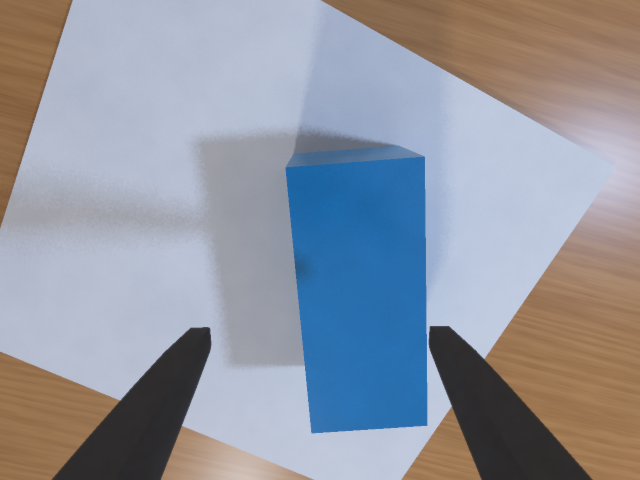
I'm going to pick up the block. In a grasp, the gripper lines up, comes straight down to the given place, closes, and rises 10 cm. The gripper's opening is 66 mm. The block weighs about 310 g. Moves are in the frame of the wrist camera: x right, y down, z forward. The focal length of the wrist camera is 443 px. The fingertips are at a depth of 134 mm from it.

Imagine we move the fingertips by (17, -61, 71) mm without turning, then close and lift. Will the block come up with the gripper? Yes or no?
Yes

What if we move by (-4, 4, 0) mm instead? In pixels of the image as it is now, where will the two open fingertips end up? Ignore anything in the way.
(198, 350) and (416, 349)

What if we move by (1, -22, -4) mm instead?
(212, 262) and (437, 261)

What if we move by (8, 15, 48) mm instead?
(258, 347) and (418, 346)

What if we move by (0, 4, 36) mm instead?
(233, 325) and (406, 324)
